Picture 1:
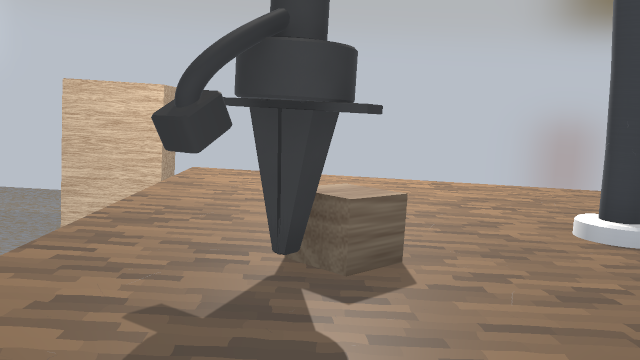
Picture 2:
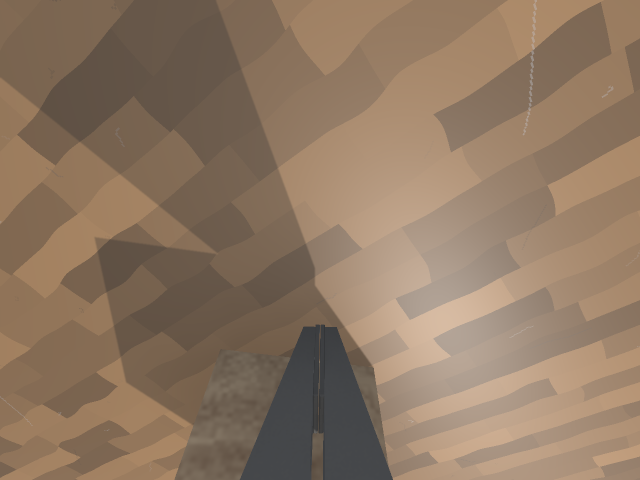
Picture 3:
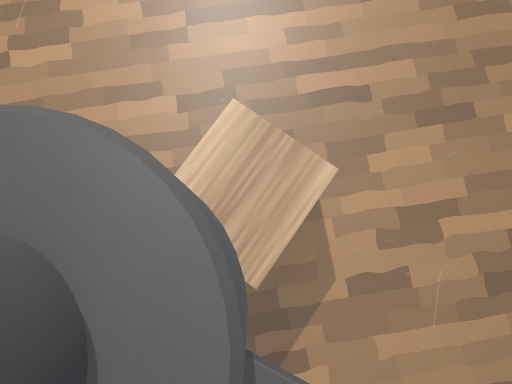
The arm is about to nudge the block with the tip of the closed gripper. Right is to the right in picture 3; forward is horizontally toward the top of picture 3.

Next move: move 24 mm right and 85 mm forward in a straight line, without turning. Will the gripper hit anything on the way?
Yes.
